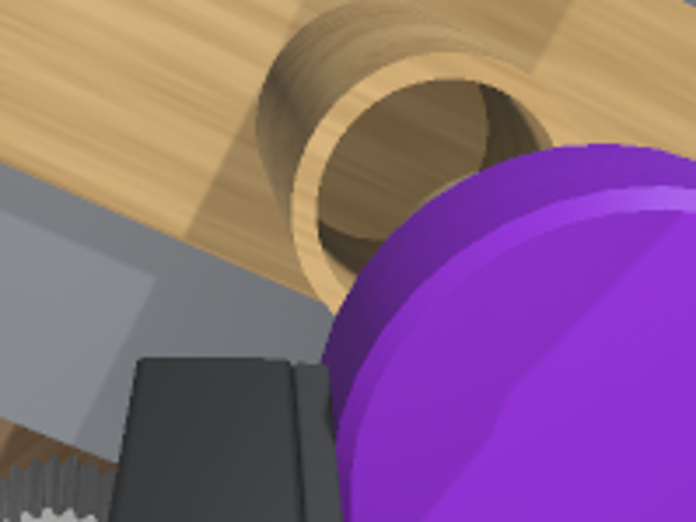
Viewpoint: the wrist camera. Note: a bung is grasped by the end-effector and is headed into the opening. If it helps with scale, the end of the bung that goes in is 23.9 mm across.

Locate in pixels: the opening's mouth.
[440, 207]

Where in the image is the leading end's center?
[499, 297]

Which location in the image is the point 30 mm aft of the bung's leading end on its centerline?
[596, 442]

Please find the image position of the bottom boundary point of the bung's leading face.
[488, 417]

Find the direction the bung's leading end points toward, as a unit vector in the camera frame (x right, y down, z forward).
[-0.02, -0.44, 0.90]

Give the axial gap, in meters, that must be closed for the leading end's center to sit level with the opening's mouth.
0.0316 m

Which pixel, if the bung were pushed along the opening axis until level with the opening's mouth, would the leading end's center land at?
[427, 203]

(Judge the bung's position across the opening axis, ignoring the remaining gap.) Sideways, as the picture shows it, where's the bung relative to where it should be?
Too far left

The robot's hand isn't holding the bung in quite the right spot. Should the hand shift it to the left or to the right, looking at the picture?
It should shift it to the right.

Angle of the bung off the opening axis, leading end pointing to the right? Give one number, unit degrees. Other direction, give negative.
1

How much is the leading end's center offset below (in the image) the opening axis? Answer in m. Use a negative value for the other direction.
-0.0004

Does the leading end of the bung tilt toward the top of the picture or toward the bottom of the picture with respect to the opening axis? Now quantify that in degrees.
0°

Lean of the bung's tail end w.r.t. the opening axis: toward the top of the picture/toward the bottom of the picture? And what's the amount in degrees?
0°
